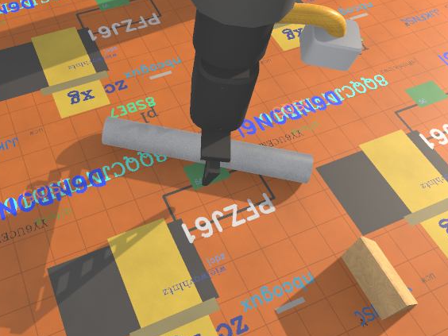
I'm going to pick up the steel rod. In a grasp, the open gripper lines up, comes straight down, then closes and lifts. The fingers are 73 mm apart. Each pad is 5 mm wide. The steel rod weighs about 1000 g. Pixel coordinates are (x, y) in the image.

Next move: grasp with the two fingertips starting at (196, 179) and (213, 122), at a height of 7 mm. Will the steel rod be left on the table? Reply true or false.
false
